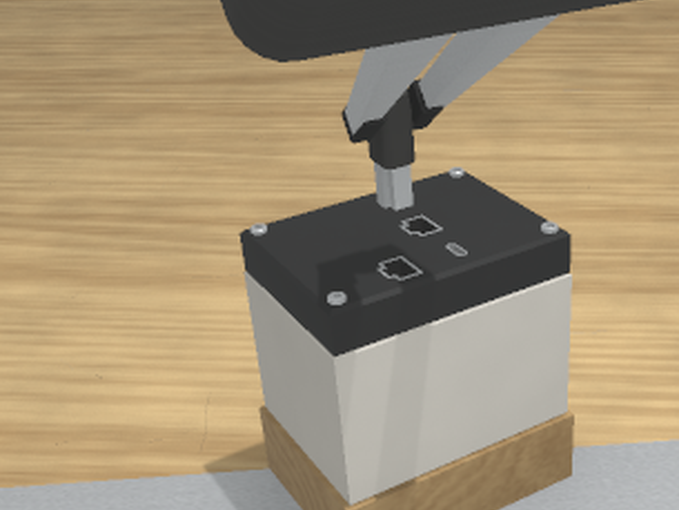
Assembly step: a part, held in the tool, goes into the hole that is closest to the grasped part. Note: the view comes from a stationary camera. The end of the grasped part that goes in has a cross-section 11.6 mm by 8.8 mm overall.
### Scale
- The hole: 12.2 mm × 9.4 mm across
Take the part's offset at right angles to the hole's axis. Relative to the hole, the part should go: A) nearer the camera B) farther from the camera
A

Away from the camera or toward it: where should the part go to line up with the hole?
Toward it
